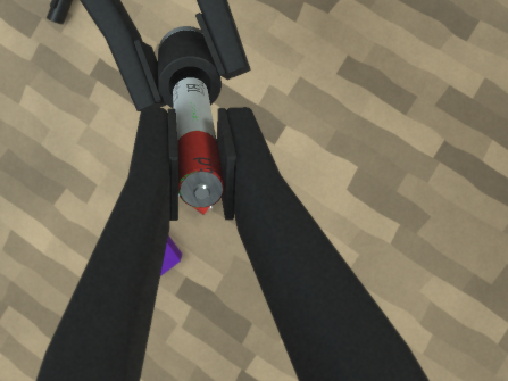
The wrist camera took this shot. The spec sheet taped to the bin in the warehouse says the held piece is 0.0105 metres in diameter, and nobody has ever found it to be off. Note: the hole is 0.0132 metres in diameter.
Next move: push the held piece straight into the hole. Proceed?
Yes. It's lined up and straight, so slide it straight in.
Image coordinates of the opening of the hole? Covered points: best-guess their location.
(189, 85)
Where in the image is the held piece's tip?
(190, 92)
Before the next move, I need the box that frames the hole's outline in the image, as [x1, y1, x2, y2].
[168, 66, 211, 104]
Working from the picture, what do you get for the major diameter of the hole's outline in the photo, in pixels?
43
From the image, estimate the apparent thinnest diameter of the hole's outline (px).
38
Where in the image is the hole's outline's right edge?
(211, 83)
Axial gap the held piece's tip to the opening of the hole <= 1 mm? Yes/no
no
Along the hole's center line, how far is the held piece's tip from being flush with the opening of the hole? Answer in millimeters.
5.1 mm
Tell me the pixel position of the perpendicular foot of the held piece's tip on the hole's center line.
(190, 94)
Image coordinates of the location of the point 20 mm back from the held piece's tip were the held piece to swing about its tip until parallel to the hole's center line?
(194, 130)
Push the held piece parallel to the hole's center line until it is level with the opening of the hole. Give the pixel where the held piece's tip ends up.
(189, 84)
